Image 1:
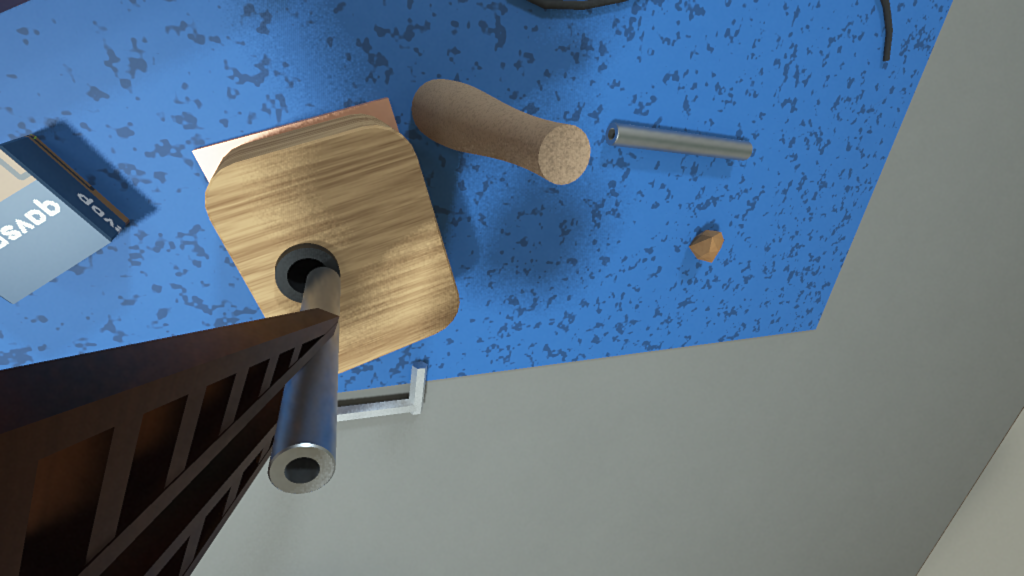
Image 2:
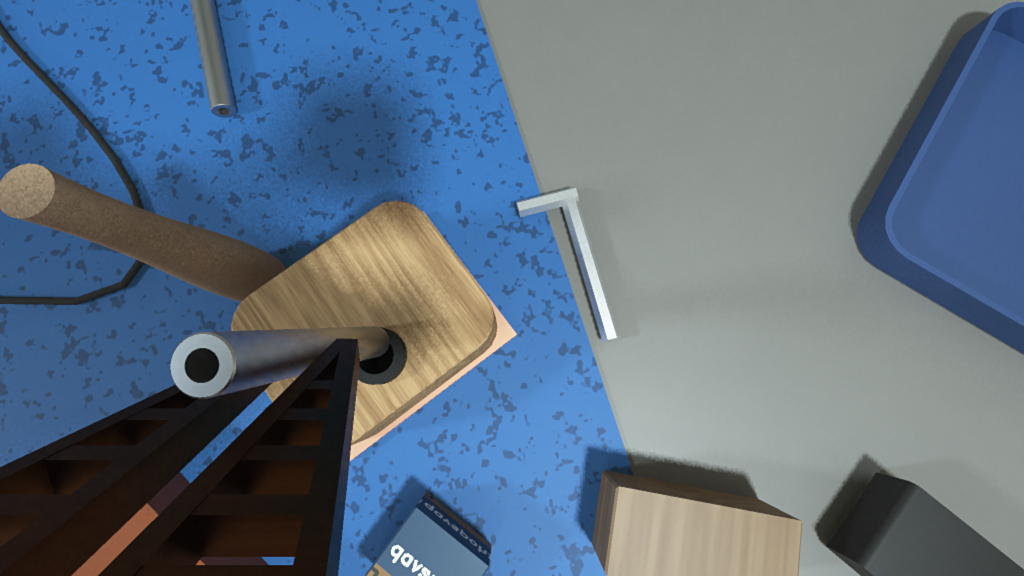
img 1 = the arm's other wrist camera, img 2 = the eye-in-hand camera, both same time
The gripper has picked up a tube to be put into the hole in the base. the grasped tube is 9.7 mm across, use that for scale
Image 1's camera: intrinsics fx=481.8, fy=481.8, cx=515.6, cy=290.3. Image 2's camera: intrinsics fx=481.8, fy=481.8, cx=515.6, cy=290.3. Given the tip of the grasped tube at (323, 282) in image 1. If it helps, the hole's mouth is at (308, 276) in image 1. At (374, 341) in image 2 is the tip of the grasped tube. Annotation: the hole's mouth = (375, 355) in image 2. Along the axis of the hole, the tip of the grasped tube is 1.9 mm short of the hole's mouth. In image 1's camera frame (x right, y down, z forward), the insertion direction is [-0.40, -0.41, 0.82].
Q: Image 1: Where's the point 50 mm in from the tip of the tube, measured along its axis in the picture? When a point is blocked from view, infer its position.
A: (314, 365)
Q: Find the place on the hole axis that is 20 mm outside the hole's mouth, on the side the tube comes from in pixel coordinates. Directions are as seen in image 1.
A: (311, 304)
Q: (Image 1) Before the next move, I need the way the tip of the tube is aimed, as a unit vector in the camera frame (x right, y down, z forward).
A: [-0.31, -0.37, 0.88]
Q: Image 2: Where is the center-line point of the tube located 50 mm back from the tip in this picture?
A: (301, 351)
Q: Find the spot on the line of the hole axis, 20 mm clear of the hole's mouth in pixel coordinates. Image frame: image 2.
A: (354, 352)
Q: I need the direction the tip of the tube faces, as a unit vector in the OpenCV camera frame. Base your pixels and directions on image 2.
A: [0.01, 0.06, 1.00]
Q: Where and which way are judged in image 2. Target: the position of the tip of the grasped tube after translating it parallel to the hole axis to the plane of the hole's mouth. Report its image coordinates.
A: (375, 342)
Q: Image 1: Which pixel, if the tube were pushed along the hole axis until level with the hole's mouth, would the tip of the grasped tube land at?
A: (323, 279)
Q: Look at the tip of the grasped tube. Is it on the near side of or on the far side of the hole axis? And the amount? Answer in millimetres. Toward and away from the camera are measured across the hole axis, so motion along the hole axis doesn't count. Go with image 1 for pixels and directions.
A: Far side, 1.6 mm
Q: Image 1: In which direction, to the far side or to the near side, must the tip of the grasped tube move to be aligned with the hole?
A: Near side
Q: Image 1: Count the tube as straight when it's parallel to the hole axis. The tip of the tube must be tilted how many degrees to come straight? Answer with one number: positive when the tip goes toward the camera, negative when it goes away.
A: +3°
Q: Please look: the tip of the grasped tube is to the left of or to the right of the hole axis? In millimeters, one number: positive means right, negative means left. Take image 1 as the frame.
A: 3.9
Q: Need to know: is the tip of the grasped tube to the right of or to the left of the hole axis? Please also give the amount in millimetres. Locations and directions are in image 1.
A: Right, 3.9 mm
